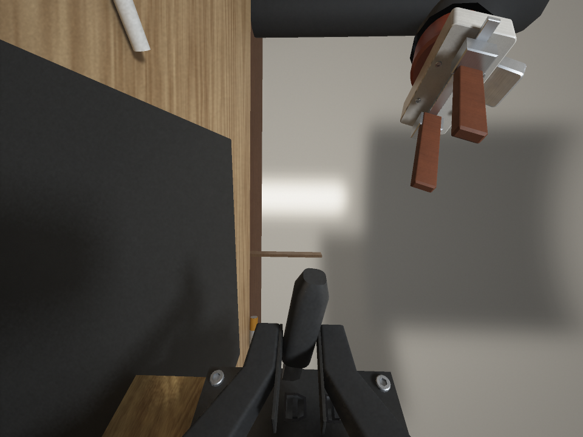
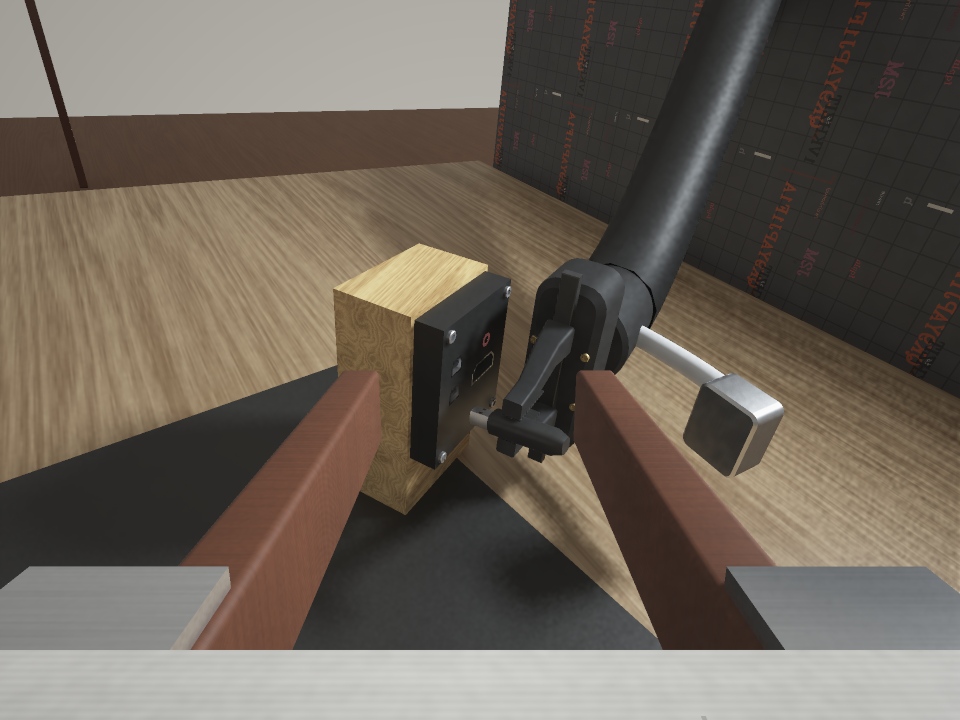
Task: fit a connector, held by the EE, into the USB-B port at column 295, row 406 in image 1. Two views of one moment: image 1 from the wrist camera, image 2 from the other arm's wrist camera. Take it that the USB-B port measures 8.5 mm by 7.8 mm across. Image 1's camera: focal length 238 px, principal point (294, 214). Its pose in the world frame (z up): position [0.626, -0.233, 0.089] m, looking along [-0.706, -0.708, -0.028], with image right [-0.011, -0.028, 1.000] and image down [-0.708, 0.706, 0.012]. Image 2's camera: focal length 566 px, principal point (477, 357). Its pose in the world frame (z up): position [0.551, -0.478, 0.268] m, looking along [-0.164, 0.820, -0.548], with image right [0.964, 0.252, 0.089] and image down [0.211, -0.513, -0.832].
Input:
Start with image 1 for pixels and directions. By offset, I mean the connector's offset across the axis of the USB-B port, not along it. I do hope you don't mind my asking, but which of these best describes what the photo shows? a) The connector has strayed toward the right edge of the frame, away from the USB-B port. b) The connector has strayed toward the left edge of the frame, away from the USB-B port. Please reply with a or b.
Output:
b
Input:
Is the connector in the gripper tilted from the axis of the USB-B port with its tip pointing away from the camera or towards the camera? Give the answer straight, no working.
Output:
towards
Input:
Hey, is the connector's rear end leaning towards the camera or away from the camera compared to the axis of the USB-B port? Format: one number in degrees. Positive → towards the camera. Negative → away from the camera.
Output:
-4.8
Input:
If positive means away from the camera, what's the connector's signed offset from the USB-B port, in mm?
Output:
+6.7 mm
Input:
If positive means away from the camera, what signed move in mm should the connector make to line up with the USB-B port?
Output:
-6.7 mm
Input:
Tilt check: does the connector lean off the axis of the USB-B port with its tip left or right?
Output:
left
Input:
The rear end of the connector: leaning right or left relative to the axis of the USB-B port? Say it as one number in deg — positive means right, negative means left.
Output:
9.4
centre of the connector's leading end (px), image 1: (291, 371)
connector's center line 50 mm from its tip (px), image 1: (313, 280)
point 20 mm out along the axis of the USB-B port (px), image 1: (294, 383)
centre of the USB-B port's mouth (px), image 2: (454, 393)
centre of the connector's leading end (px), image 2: (473, 413)
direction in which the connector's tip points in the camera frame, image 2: [-0.83, -0.24, 0.51]
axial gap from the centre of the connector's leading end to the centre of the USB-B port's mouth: 15.4 mm
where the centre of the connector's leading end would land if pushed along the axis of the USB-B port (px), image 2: (447, 402)
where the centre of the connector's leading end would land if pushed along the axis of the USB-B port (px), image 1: (291, 389)
